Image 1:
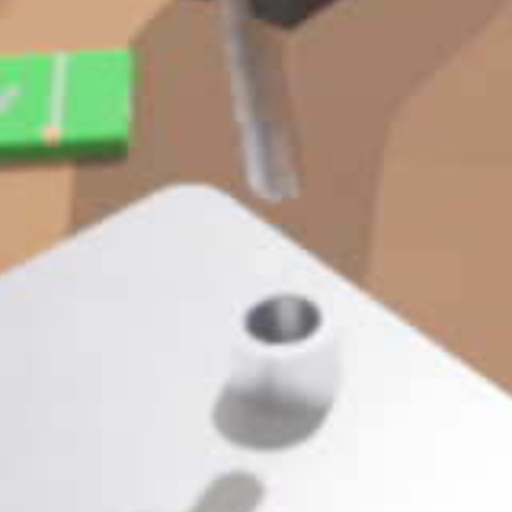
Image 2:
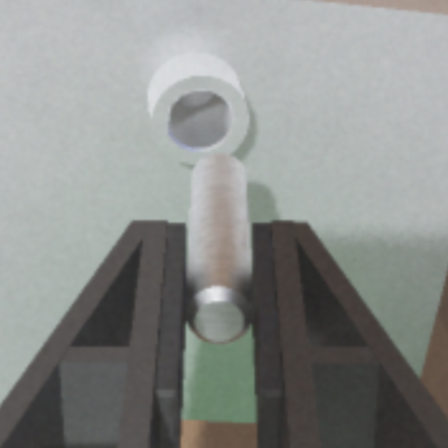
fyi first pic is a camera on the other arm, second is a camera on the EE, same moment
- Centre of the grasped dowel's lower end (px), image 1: [281, 187]
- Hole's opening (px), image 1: [282, 319]
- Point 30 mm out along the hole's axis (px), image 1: [266, 126]
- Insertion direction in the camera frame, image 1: [0.03, 0.81, 0.59]
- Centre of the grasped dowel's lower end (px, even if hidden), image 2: [219, 174]
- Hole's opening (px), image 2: [200, 120]
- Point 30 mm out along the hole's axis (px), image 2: [223, 214]
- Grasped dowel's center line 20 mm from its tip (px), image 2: [219, 249]
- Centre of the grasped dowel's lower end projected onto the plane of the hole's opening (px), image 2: [204, 114]
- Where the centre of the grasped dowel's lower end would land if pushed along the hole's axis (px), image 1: [291, 316]
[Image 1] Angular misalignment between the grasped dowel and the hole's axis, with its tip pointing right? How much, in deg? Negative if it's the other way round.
5
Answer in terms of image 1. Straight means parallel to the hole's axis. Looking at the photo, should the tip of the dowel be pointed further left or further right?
It should be pointed further left.
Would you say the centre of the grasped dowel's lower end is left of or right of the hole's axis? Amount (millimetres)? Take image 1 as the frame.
1 mm right
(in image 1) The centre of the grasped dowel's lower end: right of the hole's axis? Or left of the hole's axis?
Right
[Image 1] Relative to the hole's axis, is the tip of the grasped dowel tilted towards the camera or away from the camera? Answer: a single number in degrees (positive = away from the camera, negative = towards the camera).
-4
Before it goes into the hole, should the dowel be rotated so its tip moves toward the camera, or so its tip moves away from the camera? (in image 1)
It should be rotated so its tip moves away from the camera.
